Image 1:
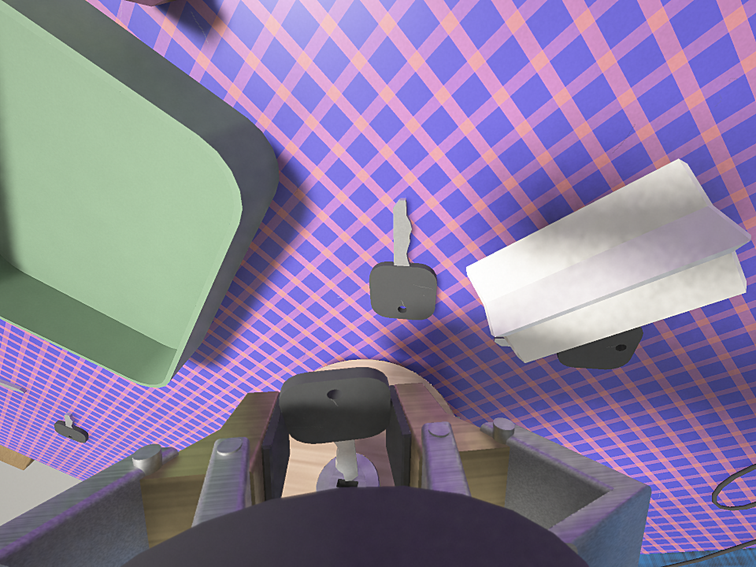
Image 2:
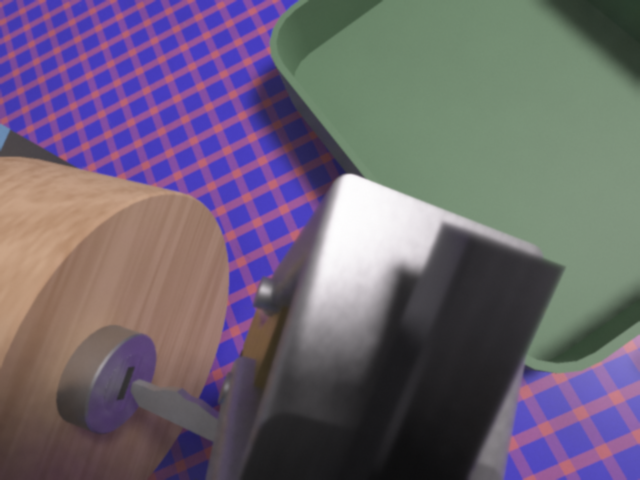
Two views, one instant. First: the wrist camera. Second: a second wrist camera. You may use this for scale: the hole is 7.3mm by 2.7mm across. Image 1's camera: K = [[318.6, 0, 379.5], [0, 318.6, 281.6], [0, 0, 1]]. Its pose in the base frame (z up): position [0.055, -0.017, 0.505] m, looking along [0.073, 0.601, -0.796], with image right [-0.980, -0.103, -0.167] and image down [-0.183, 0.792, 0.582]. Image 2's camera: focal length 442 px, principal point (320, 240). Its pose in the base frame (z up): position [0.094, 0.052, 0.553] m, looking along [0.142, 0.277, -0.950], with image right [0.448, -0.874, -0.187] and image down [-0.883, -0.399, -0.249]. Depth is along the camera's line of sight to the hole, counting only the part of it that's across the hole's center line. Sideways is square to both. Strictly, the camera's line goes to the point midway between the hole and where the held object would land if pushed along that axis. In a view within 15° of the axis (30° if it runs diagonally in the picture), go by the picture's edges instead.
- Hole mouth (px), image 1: (347, 484)
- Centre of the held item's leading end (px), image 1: (348, 477)
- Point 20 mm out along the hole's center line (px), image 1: (338, 455)
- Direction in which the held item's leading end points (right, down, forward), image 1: [0.01, 0.81, 0.58]
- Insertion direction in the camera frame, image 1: [0.08, 0.81, 0.58]
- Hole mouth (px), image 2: (125, 383)
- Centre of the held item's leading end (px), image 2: (134, 385)
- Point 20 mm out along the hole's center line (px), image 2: (205, 412)
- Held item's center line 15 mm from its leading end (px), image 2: (191, 411)
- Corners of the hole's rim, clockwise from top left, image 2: (127, 366), (135, 366), (123, 399), (115, 400)
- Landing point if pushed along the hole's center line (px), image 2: (130, 383)
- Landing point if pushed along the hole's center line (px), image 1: (349, 479)
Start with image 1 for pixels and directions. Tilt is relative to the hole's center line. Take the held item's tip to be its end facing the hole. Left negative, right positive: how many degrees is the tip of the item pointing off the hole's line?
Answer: -4°
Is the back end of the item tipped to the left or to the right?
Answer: right
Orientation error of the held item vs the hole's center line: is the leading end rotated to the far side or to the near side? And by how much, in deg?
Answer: 2 degrees to the far side
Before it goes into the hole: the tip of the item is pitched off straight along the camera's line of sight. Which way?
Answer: Away from the lens
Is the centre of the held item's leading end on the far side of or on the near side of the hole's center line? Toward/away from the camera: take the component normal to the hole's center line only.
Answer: Far side
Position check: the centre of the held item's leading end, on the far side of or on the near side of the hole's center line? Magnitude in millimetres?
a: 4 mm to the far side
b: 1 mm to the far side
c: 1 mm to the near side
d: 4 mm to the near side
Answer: b
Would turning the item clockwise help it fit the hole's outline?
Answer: Yes.
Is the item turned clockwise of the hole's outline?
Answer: No.
